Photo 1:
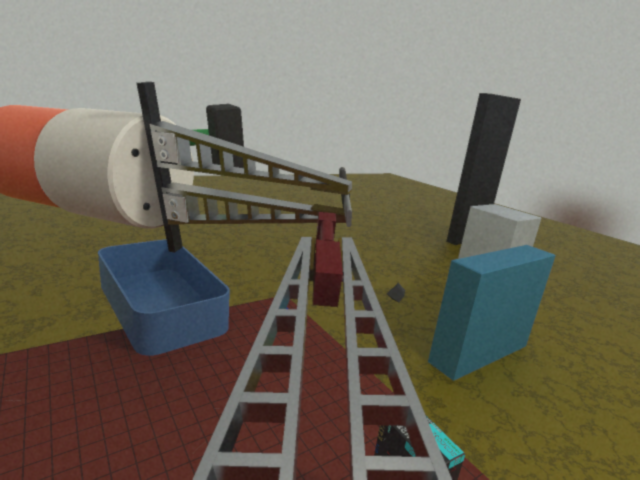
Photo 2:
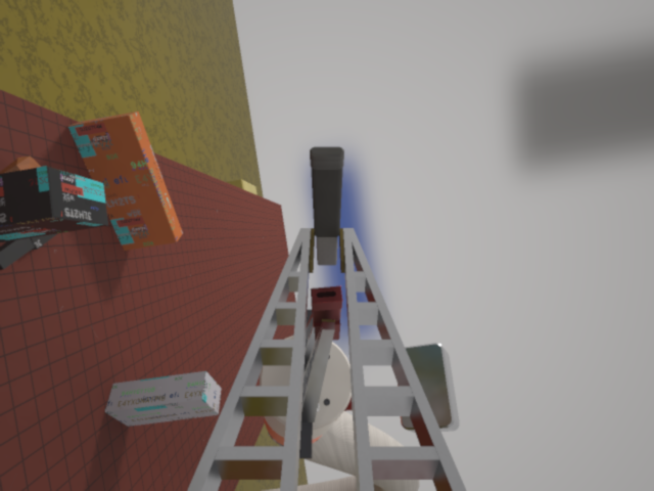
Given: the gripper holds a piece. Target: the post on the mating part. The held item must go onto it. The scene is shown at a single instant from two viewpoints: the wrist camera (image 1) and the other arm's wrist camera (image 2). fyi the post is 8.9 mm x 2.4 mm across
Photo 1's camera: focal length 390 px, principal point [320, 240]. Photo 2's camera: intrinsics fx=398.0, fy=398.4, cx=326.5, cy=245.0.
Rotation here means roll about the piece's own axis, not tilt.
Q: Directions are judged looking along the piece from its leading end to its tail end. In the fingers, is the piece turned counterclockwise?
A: yes
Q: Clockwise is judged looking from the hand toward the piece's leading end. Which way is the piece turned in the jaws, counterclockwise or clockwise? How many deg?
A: clockwise, 5°
